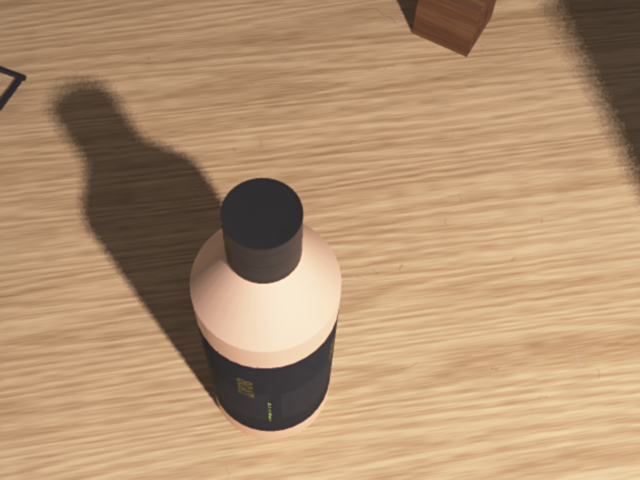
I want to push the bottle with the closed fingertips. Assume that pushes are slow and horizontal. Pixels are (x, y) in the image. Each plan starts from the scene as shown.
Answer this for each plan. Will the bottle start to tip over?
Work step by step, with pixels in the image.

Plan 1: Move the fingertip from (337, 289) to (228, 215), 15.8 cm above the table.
Center of mass: (268, 329)
The push is 15.8 cm up, and the edge of the base is 3.0 cm past the center of mass.
Tipping takes table friction over about 0.2, and most tables have more.
Answer: Yes

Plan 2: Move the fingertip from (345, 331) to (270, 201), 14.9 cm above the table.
Center of mass: (268, 329)
The push is 14.9 cm up, and the edge of the base is 3.0 cm past the center of mass.
Tipping takes table friction over about 0.2, and most tables have more.
Answer: Yes
